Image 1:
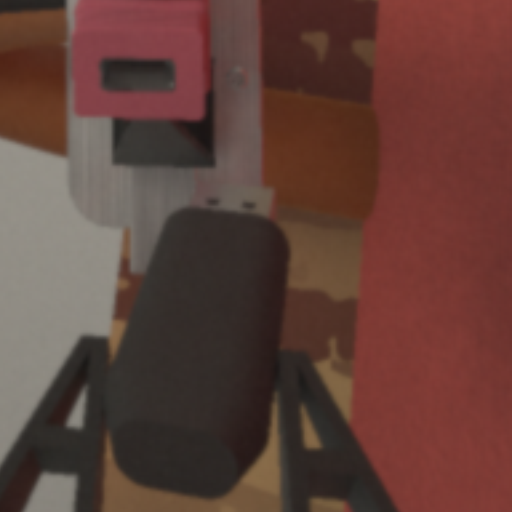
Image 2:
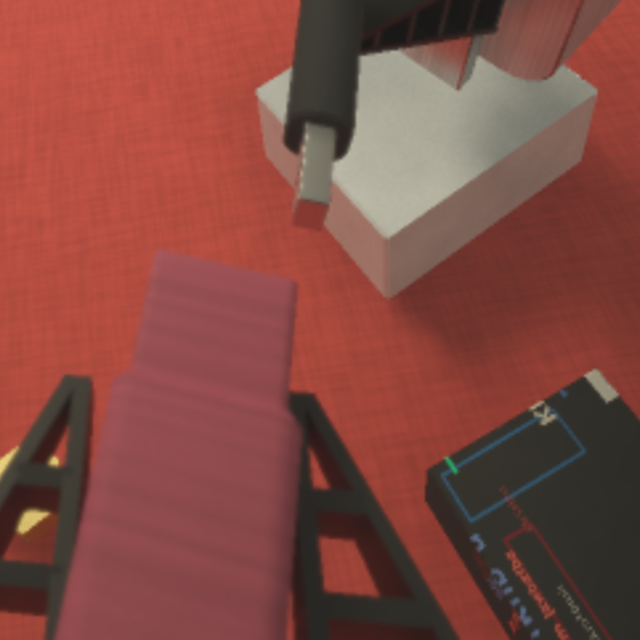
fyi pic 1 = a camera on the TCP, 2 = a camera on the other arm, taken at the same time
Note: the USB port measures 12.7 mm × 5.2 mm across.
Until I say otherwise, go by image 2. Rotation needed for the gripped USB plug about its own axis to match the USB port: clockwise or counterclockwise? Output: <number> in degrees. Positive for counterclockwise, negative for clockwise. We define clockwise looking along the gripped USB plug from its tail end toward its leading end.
-1
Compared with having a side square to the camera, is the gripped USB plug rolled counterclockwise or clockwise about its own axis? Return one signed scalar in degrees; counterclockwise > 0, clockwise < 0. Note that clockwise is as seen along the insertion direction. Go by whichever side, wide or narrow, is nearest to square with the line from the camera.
+4
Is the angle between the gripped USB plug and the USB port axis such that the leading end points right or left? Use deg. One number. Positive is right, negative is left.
-1
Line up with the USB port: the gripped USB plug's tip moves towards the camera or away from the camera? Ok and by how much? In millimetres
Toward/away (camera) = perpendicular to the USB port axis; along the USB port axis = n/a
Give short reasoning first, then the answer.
Image 2: leading end at (309, 216), USB port at (222, 309)
Image 1: leading end at (236, 198), USB port at (137, 74)
Let g be the gap along the axis, d the offset away from image 2's camera, and s the offset to the right in image 2
s ≈ 9.9 mm
In image 2 it looks 15.2 mm out along the axis: 0.92 g - 0.39 d + 0.02 s = 15.2
In image 1 it looks 18.1 mm across the axis (right is positive): 0.98 d + 0.18 s = 18.1
Solving: g = 23.4 mm, d = 16.7 mm
=> towards, 16.7 mm
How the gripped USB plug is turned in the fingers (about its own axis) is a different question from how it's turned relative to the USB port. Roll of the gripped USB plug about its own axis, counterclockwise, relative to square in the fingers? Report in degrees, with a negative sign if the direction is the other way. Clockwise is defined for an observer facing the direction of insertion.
+3
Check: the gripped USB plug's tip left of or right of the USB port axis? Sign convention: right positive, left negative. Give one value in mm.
+9.9
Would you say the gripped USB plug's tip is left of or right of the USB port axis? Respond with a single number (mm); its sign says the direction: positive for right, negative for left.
+9.9
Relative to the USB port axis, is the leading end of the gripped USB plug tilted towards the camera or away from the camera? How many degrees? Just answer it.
away, 10°
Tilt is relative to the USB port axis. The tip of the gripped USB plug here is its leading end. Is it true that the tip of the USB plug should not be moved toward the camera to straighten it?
No
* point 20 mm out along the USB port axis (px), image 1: (129, 123)
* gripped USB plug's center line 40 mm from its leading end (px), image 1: (190, 386)
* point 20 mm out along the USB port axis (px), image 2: (243, 162)
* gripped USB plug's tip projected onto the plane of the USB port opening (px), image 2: (296, 382)
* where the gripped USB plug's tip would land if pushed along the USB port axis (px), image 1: (230, 131)
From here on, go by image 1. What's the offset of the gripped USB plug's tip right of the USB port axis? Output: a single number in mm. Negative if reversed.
+17.0
